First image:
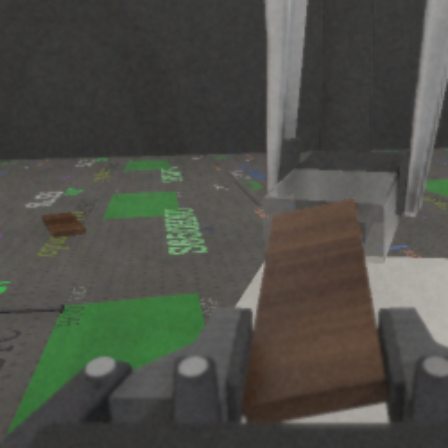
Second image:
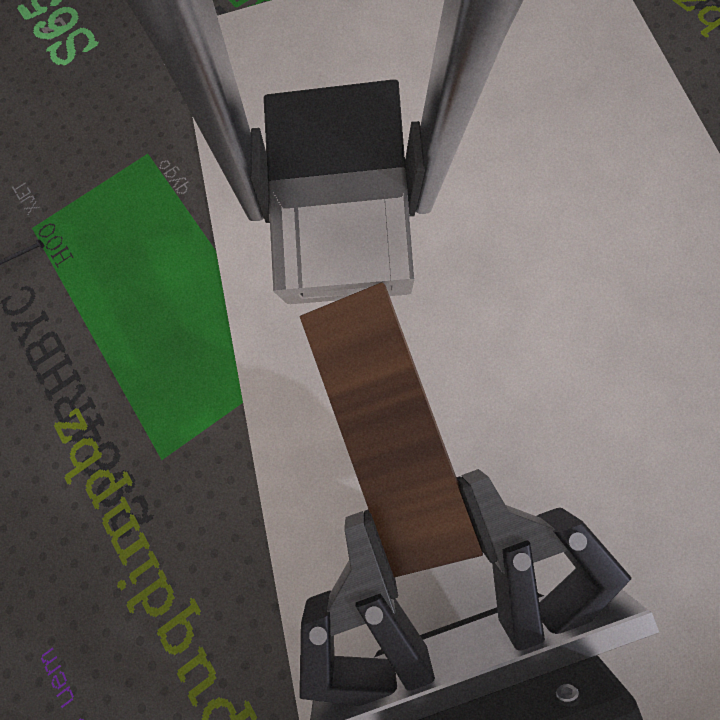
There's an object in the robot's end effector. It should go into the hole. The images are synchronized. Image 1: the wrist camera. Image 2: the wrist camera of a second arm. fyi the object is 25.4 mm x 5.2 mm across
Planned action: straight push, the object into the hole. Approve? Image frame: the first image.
Not yet. Swing the object's tail end 16.1 degrees to the left and 2.5 degrees toward the top of the picture, pivoting on its leading end. Roll it 9.9 degrees clockwise, as seen from its tail end. Move the object 1.0 mm to the right and 6.7 mm toward the bottom of the picture. Then push it straight in.
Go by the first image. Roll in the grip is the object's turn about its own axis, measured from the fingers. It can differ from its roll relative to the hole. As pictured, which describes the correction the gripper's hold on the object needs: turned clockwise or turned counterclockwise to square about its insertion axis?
It needs to be turned clockwise.
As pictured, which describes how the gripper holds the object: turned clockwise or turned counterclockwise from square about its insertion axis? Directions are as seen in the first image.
It's held turned counterclockwise from square.
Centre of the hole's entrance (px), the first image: (321, 230)
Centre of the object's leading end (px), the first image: (315, 214)
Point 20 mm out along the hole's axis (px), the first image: (302, 258)
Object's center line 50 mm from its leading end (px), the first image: (315, 310)
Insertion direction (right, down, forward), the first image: [0.28, -0.24, 0.93]
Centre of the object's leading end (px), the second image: (342, 300)
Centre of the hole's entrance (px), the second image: (345, 292)
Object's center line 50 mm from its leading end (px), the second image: (403, 468)
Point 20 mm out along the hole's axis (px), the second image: (350, 359)
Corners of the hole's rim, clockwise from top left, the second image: (298, 293), (391, 285), (391, 291), (303, 298)
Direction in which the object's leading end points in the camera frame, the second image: [-0.34, -0.94, 0.05]
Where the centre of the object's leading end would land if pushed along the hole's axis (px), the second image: (341, 287)
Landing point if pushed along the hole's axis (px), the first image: (318, 210)
